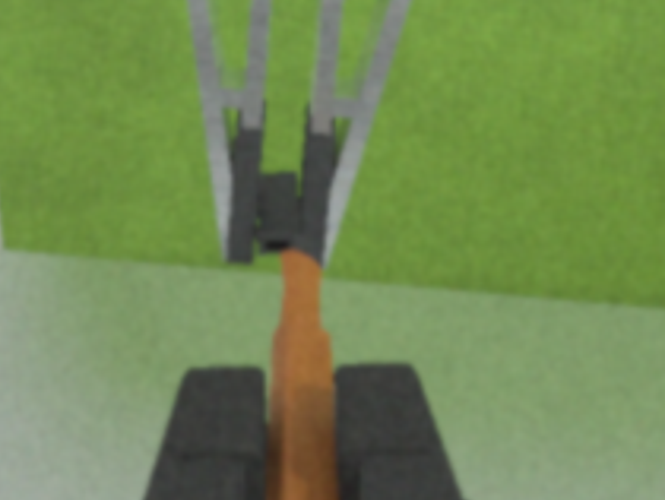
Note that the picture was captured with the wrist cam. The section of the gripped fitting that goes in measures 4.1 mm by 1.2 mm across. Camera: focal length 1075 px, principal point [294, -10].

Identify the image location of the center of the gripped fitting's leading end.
[301, 240]

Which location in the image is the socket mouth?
[278, 245]

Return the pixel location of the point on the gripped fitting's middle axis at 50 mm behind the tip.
[301, 446]

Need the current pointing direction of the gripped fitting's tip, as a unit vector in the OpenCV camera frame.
[0.01, -0.28, 0.96]

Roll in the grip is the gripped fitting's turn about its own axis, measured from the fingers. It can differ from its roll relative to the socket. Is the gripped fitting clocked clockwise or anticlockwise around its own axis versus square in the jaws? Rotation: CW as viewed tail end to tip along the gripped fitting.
Clockwise

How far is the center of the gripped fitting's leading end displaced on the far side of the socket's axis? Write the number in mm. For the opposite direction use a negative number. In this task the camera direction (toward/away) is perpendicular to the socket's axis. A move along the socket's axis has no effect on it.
-2

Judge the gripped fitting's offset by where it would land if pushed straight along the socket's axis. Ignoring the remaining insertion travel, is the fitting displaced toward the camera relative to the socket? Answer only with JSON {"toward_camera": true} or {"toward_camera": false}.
{"toward_camera": true}

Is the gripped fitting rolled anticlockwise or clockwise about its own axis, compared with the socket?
Clockwise

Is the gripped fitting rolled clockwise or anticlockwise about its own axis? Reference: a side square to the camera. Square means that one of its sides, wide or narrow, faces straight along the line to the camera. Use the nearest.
Clockwise
